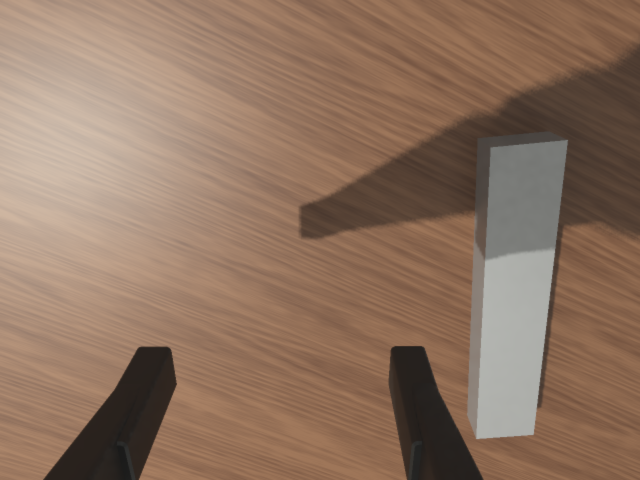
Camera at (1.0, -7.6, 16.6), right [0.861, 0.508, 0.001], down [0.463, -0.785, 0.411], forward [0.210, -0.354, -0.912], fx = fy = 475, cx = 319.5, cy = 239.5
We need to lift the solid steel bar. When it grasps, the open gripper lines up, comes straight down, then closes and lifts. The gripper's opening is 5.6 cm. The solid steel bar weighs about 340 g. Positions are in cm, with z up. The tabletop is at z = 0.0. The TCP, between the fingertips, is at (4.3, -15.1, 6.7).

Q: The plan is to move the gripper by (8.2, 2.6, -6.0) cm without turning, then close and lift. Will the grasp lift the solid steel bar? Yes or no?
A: Yes

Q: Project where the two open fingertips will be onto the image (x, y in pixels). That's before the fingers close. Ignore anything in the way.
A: (436, 306) and (578, 305)

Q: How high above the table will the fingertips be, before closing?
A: 0.7 cm

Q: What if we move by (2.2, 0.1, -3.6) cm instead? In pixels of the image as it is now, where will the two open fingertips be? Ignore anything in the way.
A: (265, 322) and (430, 321)

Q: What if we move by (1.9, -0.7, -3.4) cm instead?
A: (247, 337) and (412, 337)

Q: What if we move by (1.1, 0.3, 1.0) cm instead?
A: (211, 402) and (440, 401)

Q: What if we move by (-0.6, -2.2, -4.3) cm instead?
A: (167, 322) and (324, 322)

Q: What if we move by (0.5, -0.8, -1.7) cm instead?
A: (195, 355) and (380, 355)

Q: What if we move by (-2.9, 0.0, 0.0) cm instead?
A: (67, 319) and (292, 318)
